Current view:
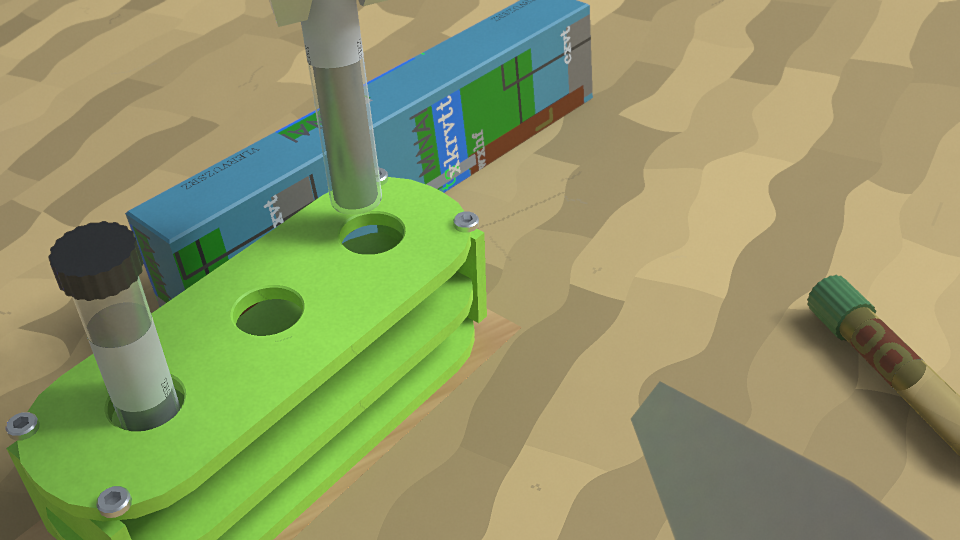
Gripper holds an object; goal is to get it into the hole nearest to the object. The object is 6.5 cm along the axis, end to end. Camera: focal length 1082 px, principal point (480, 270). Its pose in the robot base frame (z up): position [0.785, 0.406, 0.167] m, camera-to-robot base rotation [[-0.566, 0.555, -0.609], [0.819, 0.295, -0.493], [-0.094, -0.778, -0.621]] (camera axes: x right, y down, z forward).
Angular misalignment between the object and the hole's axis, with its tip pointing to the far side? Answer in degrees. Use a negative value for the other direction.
-10

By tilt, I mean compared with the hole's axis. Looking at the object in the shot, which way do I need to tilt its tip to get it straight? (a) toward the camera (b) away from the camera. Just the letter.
b
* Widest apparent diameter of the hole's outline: 65 px
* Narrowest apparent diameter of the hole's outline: 41 px

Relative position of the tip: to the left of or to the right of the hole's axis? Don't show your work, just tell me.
Left

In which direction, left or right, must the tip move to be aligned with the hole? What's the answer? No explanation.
Right
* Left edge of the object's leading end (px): (333, 206)
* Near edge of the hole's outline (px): (374, 253)
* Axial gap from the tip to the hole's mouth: 6.5 mm
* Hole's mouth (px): (371, 232)
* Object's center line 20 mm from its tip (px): (343, 114)
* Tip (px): (357, 203)

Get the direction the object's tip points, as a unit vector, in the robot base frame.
[0.11, 0.05, -0.99]

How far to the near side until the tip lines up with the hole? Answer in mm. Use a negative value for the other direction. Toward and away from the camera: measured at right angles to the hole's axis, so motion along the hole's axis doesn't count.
2.1

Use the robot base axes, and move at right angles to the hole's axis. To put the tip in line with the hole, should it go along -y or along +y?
+y
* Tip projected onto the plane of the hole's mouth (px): (360, 227)

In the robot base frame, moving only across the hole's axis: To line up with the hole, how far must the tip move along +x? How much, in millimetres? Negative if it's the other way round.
0.0

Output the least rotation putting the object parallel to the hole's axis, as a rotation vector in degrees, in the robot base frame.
[-8, 7, -1]

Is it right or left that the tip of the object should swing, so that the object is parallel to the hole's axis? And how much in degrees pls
1° left
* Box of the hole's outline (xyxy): [339, 212, 403, 253]
